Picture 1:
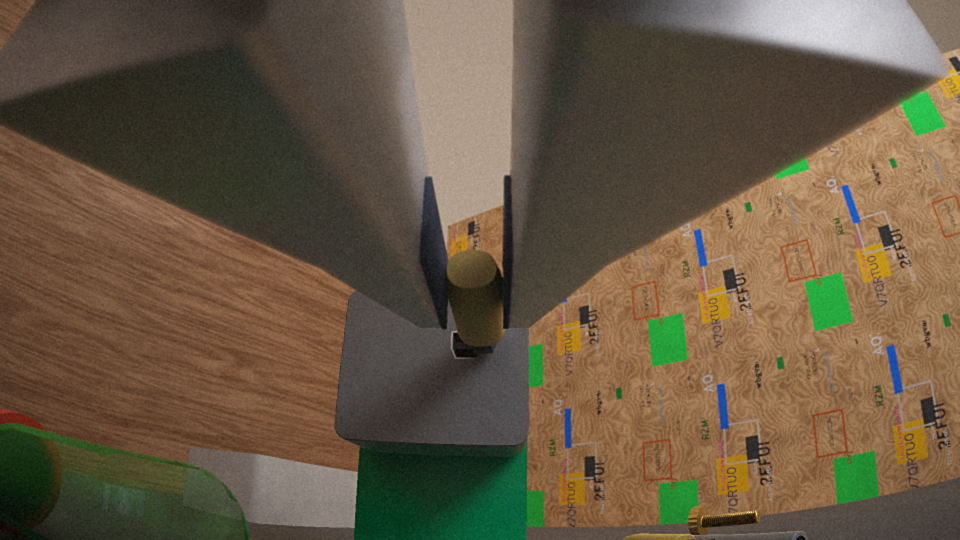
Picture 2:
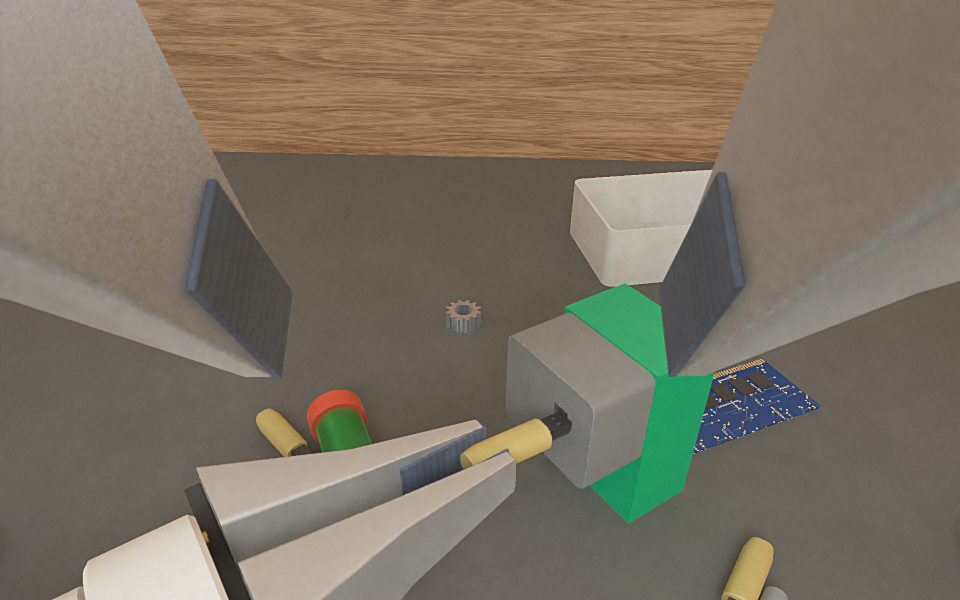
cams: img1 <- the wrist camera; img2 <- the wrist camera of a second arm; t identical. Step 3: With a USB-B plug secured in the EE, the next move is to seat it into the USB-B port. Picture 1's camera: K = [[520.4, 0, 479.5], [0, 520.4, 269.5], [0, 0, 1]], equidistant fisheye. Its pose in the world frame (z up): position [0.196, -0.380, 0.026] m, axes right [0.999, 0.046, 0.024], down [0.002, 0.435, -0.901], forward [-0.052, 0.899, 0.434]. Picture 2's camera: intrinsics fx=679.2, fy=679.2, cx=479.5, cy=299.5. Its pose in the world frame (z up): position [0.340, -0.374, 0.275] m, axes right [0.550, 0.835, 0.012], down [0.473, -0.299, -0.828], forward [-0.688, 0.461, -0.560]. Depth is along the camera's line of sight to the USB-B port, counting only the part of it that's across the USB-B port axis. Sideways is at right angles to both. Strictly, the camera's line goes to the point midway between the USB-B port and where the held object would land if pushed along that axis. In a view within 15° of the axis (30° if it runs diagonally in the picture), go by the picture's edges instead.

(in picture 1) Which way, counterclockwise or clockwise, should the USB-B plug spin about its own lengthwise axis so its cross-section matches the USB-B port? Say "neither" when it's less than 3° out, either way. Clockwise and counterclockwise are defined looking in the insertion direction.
neither

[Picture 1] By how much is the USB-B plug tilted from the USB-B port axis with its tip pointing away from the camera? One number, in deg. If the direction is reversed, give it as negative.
-2
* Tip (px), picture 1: [483, 342]
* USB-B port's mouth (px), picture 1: [466, 345]
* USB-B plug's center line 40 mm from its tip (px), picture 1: [474, 284]
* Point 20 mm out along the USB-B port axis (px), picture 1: [461, 322]
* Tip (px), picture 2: [565, 422]
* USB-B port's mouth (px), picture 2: [560, 414]
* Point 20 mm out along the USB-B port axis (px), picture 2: [522, 433]
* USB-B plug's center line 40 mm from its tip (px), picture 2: [485, 458]
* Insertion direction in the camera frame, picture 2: [0.84, -0.30, 0.46]
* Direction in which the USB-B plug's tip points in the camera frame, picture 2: [0.84, -0.26, 0.47]
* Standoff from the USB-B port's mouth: 1.5 mm
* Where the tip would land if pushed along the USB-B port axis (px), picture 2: [568, 421]
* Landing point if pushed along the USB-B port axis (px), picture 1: [483, 343]

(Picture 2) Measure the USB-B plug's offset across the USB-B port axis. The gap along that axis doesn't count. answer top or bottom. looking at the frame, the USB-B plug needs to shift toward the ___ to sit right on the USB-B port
top

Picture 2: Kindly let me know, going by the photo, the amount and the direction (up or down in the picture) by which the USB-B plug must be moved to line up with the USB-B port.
Up, 4.0 mm
